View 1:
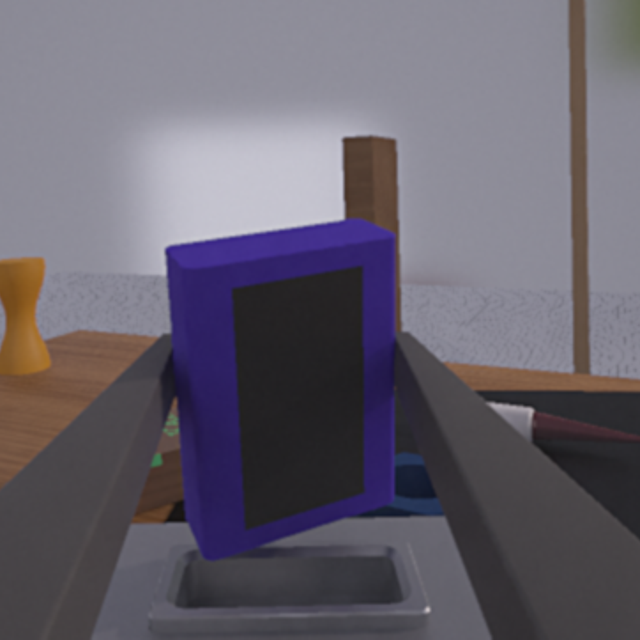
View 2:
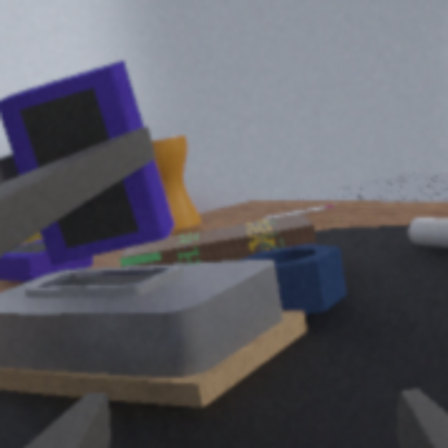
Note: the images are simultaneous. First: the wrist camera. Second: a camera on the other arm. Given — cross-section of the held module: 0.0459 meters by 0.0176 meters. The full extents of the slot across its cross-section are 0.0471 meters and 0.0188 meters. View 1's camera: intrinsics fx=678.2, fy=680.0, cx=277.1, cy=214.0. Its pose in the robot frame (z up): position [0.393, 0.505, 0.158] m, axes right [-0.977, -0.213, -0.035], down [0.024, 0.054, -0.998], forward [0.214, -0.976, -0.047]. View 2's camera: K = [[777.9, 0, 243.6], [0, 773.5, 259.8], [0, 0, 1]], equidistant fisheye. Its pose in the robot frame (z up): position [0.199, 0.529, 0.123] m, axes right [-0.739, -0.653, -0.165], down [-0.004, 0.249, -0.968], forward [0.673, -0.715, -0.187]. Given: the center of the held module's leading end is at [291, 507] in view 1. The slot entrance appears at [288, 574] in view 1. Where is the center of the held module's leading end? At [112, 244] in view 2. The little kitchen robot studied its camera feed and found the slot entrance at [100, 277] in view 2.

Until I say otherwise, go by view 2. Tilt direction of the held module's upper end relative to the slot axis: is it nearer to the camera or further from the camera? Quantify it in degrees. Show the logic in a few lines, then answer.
If it were straight, the held module would be seen about 82° from end-on
It's seen about 74° from end-on
Its upper end leans 82 - 74 = 8° nearer to the camera, so its leading end points further from the camera
Answer: 8° nearer

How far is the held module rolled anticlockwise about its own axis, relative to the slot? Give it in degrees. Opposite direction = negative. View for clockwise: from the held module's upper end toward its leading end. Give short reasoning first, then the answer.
Across its leading end, its midline runs from [56, 257] to [171, 230]
Matched to the slot, that would run from [68, 247] to [162, 240]
So it's rolled about 23° anticlockwise
Answer: 23

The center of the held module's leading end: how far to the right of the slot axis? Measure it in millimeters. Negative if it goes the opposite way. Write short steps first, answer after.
Leading end at [112, 244], slot at [100, 277]
Gap along the axis ≈ 10.3 mm
Pushed straight in, it lands at [118, 271]
Its miss has a component of 18.4 px to the right
Scale that way ≈ 2.74 px/mm
Offset = 18.4 / 2.74 = 6.7 mm
Answer: 6.7

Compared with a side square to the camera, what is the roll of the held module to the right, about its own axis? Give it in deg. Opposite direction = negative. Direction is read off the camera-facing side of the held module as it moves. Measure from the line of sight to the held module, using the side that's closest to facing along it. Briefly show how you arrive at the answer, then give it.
Across its leading end, its midline runs from [56, 257] to [171, 230]
Square to the camera, that would run from [53, 264] to [171, 224]
So it's rolled about 20° to the left
Answer: -20

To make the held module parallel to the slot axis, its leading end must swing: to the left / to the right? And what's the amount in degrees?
7° left

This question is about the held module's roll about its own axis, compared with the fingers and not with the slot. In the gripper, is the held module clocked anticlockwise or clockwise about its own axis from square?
Anticlockwise

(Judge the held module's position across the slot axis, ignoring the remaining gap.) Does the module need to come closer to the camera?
Yes.
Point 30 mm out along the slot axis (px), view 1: [283, 436]
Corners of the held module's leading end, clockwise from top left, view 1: [183, 512], [360, 460], [398, 501], [205, 564]
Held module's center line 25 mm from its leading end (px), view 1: [287, 407]
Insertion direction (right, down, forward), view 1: [0.03, 1.00, 0.05]
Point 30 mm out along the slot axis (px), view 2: [84, 196]
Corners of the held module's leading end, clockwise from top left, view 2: [63, 249], [175, 222], [167, 239], [49, 266]
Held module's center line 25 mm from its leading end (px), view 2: [91, 181]
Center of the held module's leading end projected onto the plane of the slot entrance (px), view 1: [292, 551]
